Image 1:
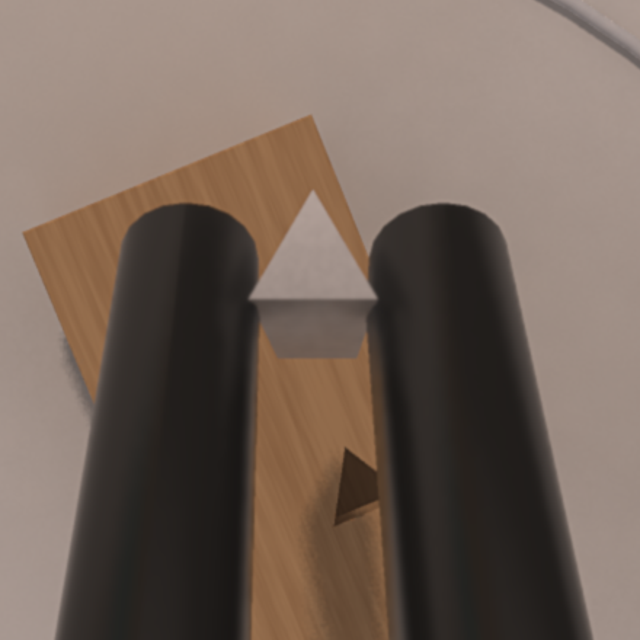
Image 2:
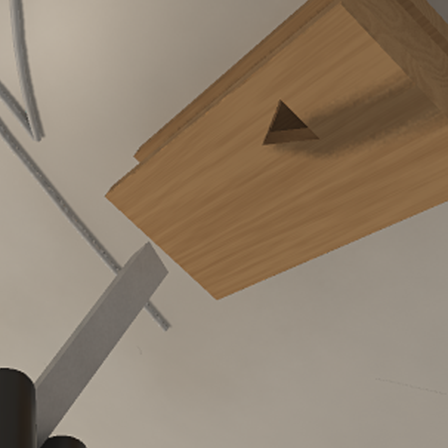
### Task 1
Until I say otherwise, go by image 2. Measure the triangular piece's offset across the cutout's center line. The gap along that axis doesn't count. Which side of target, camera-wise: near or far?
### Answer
Far.
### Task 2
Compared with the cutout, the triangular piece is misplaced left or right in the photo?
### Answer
Left
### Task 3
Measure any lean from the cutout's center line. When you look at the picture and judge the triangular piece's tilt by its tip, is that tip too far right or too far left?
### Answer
The tip is too far right.
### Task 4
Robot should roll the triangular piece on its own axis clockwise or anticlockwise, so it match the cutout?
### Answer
anticlockwise
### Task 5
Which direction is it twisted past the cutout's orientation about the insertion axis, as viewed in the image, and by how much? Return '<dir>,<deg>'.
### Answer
clockwise,22
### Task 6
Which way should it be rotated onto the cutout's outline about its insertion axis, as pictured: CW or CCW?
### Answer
CCW
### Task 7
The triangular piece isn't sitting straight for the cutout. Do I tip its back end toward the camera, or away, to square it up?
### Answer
Toward
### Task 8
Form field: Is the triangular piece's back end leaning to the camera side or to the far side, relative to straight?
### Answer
The back end leans 9° to the far side.
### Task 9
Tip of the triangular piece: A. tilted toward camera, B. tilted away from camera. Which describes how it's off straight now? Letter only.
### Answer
A
